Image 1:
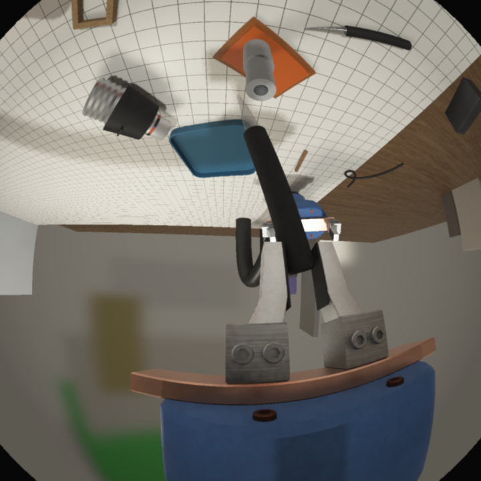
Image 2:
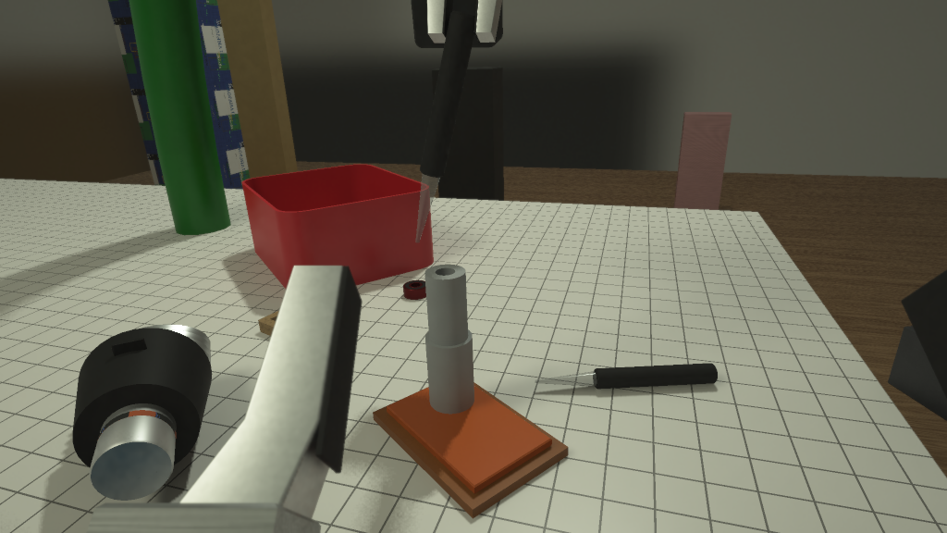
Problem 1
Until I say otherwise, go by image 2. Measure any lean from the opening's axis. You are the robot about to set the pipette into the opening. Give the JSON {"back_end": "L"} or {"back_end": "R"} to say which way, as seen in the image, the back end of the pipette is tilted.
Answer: {"back_end": "R"}

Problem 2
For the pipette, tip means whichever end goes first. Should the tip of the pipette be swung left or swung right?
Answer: It should be swung right.

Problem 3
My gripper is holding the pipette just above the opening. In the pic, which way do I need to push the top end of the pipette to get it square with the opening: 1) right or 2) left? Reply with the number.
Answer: 2

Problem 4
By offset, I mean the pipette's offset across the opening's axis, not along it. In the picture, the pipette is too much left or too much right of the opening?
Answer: Too much left

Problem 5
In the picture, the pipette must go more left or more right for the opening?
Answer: More right

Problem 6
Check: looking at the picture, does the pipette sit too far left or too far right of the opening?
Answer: Too far left

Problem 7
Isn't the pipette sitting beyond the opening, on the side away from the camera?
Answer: Yes

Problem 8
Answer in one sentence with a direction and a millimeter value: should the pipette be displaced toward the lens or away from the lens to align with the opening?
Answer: It should be displaced 8.3 mm toward the lens.

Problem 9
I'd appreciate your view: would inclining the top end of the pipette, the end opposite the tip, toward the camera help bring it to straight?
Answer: No

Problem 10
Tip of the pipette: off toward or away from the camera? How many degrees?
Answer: Away, 2°

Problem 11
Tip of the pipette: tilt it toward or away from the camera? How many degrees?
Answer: Toward, 2°
